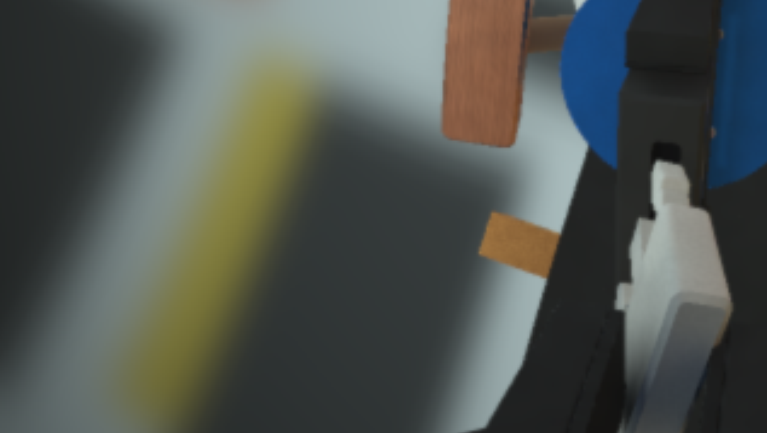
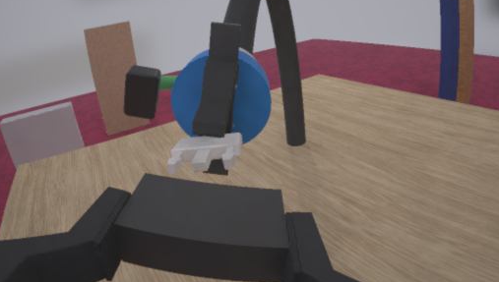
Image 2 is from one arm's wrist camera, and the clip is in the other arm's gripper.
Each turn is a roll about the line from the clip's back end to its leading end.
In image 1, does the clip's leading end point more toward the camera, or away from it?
Away
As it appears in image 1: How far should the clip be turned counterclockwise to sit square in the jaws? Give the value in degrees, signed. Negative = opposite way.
13
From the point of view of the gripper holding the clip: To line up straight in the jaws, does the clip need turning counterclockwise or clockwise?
Counterclockwise
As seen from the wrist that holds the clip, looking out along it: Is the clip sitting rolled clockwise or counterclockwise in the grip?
Clockwise
